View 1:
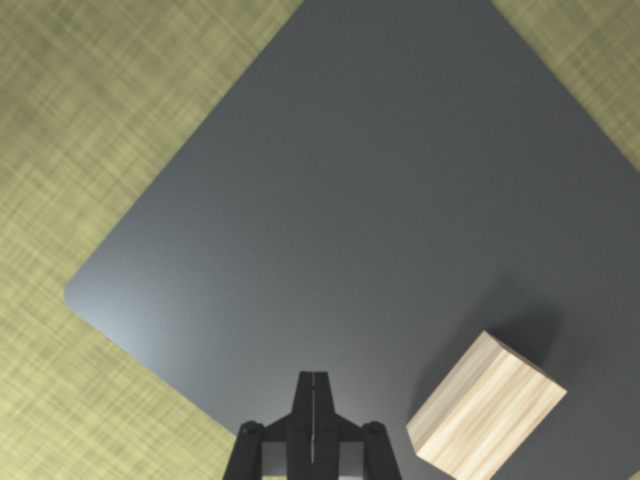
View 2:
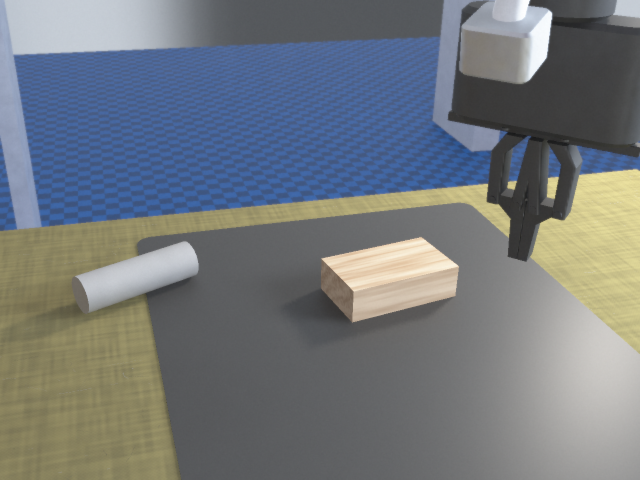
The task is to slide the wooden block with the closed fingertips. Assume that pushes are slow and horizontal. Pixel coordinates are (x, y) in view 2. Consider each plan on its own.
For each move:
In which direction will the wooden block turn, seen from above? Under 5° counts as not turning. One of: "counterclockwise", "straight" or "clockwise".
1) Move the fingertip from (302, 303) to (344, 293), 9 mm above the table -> straight
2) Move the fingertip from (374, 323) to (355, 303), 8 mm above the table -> clockwise
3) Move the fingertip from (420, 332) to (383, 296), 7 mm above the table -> clockwise
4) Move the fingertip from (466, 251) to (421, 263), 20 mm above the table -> straight
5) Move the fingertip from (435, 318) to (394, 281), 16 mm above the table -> straight
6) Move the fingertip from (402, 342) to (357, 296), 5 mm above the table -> clockwise
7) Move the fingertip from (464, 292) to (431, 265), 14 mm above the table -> counterclockwise
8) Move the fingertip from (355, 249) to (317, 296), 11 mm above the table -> counterclockwise
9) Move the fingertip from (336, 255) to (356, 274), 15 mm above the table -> counterclockwise
